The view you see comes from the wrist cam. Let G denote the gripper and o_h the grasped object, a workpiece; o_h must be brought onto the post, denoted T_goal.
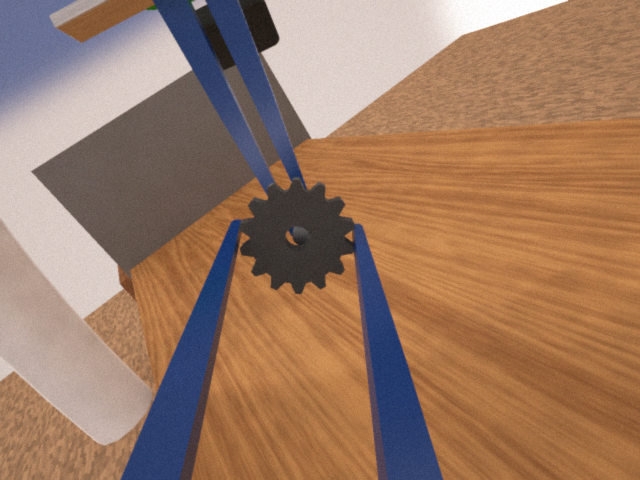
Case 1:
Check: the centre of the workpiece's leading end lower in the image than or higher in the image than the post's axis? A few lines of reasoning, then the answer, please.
Leading end at (297, 233), post at (301, 236)
Gap along the axis ≈ 7.7 mm
Pushed straight on, it lands at (298, 229)
Its miss has a component of 7.4 px toward the top of the picture
Scale that way ≈ 2.54 px/mm
Offset = 7.4 / 2.54 = 2.9 mm
Answer: Higher
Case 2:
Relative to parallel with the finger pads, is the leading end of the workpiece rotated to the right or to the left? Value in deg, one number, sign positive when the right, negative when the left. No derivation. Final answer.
0
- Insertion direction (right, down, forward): [-0.02, -0.23, 0.97]
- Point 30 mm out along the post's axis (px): (299, 258)
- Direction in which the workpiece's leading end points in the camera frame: [-0.03, -0.24, 0.97]
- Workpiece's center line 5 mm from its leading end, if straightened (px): (297, 236)
